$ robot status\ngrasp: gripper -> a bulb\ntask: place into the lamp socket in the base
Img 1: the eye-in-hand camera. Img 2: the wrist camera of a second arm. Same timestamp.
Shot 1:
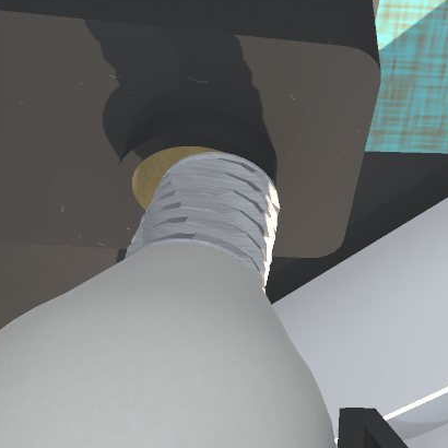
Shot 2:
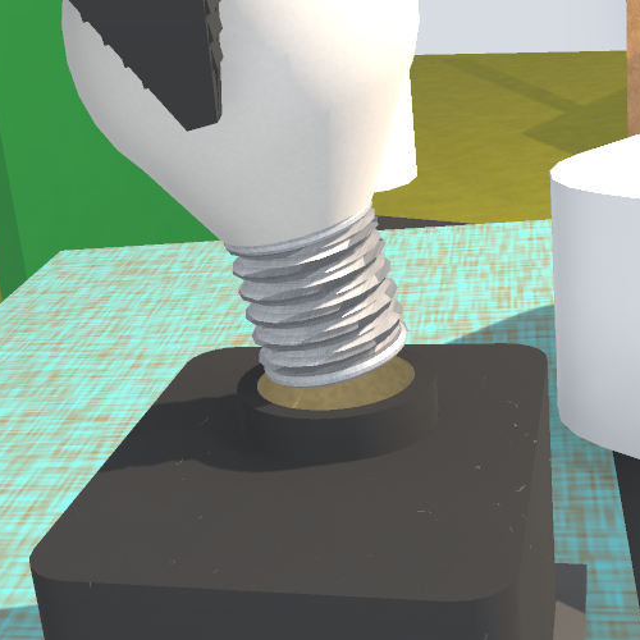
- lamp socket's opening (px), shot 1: [196, 190]
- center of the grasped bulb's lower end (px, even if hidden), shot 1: [219, 198]
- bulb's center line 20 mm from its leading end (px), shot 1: [197, 271]
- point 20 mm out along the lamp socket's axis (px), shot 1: [179, 273]
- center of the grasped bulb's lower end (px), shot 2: [336, 355]
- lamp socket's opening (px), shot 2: [335, 378]
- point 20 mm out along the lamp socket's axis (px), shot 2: [323, 264]
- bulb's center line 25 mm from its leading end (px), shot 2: [297, 219]
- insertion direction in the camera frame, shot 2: [0.13, 0.93, 0.33]
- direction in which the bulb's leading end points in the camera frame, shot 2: [0.30, 0.89, 0.35]
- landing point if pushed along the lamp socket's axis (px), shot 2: [337, 367]
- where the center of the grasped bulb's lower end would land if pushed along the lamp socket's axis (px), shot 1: [221, 189]

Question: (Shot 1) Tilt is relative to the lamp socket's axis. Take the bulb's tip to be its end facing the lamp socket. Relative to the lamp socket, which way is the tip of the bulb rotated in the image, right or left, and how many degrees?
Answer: Right, 5.3 degrees

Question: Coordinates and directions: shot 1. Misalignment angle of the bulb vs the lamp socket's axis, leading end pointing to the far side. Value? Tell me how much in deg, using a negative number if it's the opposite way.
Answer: 8.5

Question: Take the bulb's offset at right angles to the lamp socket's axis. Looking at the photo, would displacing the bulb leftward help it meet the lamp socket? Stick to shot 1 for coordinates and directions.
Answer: Yes

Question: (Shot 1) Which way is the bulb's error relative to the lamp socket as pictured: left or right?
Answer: Right
